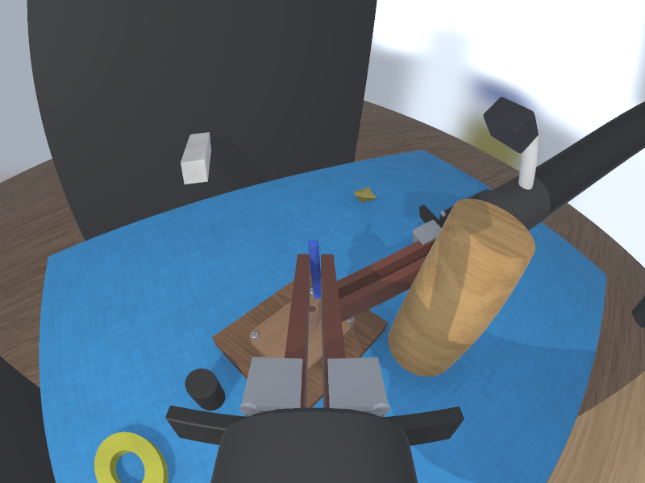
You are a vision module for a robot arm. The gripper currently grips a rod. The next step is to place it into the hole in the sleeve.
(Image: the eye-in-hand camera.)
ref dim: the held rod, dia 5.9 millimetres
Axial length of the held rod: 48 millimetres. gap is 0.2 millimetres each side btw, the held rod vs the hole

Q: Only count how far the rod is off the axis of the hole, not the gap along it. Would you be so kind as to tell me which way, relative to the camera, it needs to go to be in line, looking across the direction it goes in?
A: Away from the camera

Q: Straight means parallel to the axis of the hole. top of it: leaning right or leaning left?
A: left

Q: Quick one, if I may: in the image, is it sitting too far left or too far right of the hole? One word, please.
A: right
